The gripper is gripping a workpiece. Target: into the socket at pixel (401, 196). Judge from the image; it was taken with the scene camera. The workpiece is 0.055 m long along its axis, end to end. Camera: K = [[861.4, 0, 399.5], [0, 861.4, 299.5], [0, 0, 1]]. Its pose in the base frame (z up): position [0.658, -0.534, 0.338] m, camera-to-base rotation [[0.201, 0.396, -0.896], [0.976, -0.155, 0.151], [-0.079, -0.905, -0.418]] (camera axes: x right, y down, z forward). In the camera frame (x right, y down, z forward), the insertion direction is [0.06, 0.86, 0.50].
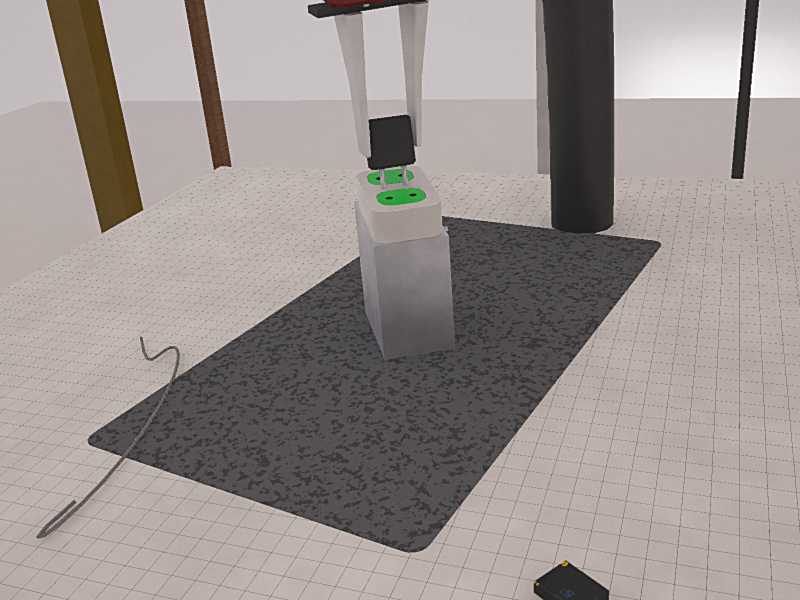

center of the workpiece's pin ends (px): x=395, y=186
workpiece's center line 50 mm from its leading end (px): x=386, y=123
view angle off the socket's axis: 67°
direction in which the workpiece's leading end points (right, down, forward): [0.13, 0.97, 0.20]
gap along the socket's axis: 1.2 mm
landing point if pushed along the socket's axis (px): x=395, y=187
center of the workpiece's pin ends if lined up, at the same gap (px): x=401, y=195

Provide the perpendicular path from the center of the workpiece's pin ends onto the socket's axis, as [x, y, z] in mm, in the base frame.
[18.9, 0.9, -1.7]

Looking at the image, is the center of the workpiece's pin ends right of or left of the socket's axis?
left

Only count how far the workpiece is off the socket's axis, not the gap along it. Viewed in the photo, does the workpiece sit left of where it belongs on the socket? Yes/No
Yes

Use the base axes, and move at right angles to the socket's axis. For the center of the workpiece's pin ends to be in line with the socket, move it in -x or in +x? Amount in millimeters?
+x, 18.9 mm

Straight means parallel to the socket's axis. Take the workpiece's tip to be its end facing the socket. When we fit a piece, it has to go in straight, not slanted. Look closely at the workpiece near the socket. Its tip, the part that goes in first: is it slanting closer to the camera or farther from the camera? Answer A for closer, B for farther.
A

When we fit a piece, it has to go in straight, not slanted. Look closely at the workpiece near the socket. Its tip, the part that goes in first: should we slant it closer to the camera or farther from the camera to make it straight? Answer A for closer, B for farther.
B

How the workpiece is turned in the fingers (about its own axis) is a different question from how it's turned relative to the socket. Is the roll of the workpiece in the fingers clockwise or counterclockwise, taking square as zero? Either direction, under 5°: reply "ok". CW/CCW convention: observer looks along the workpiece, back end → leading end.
ok

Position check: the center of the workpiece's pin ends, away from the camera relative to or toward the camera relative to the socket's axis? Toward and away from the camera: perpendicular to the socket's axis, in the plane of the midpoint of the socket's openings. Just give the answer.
away

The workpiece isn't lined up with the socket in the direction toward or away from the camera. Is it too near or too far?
Too far

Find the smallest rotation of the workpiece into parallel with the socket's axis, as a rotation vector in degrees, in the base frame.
[-1, 19, 0]

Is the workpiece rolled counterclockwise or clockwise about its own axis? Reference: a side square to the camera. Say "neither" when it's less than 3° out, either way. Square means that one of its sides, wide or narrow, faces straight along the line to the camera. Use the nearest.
counterclockwise
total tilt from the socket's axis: 19°
